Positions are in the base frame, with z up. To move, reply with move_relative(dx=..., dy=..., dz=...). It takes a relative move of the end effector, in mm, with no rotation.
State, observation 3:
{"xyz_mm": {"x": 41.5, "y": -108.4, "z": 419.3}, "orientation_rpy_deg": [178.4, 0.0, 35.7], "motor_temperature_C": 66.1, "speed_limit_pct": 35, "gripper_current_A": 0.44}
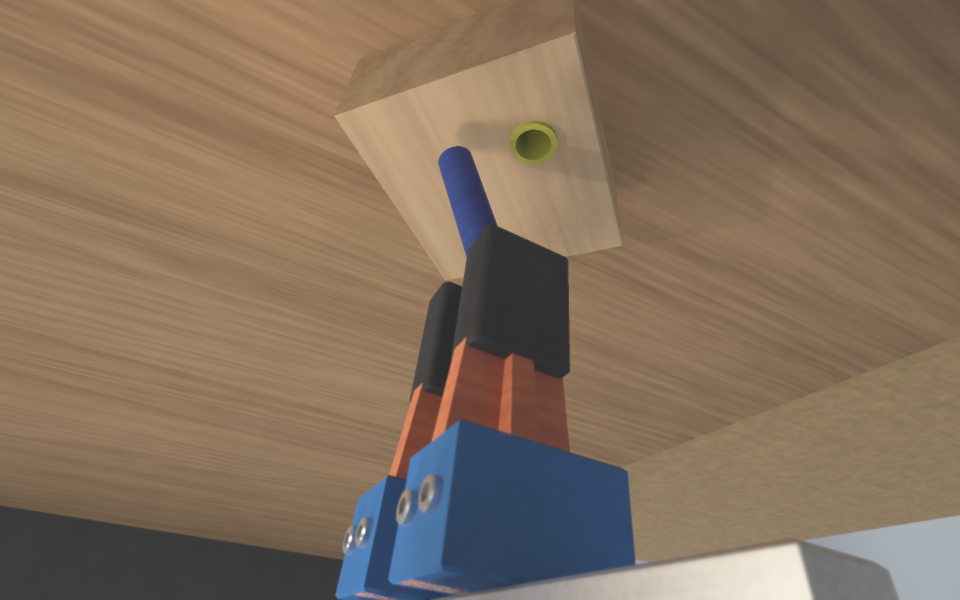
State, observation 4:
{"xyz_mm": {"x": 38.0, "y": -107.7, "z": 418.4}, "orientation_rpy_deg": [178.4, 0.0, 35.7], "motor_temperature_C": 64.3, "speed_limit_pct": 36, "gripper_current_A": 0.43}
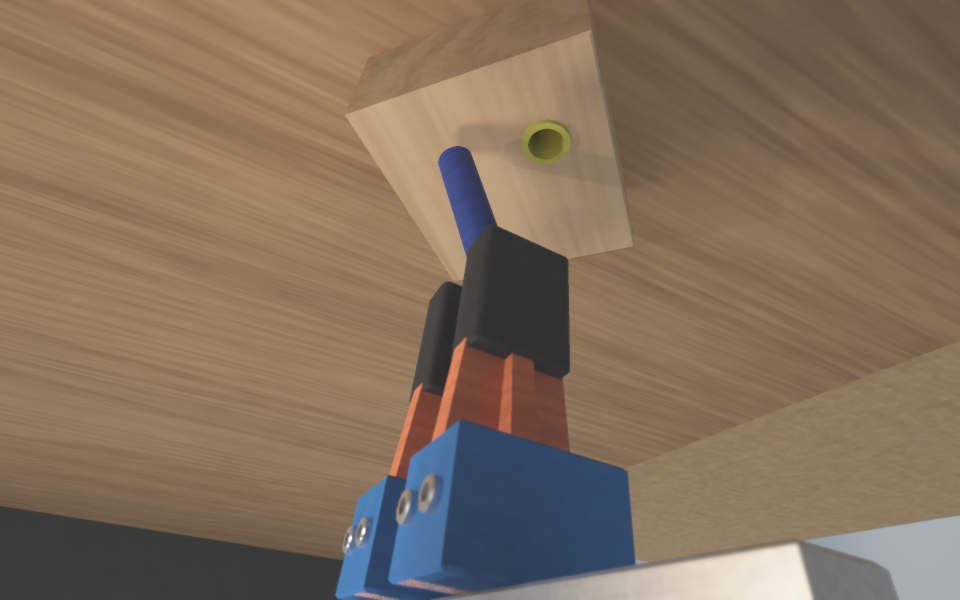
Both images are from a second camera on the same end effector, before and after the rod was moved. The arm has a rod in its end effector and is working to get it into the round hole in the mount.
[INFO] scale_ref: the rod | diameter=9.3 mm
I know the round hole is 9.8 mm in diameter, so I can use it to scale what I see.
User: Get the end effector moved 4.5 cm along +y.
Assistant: move_relative(dx=0.0, dy=45.0, dz=0.0)
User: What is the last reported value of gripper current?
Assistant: 0.43 A
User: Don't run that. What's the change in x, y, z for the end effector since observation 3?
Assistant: {"x": -3.5, "y": 0.7, "z": -0.9}
